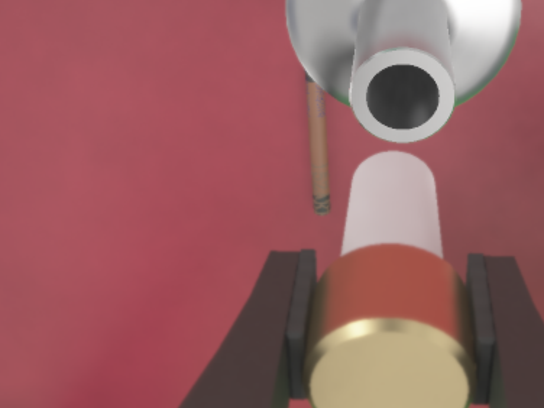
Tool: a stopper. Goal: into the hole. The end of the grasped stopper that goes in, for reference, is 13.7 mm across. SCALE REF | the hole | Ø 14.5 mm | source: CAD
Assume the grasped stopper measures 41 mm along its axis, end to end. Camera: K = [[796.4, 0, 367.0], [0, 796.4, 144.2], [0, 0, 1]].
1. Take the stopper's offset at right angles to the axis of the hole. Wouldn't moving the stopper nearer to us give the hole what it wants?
No

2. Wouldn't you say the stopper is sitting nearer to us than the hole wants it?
Yes

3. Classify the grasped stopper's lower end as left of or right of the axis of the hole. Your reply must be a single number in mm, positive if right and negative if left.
-1

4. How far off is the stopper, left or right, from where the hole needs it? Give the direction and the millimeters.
1 mm left

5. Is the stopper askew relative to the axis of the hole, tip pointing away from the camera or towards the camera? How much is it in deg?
0°

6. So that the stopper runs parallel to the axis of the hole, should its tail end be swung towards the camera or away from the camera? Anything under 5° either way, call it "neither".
neither

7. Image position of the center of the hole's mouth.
[402, 97]

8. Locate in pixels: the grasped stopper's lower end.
[393, 186]

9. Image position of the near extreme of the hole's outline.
[403, 64]

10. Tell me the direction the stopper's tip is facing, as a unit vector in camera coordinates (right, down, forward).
[0.04, -0.50, 0.86]

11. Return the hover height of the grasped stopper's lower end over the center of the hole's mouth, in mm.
38

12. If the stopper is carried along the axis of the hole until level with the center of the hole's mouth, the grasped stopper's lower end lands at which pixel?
[395, 79]
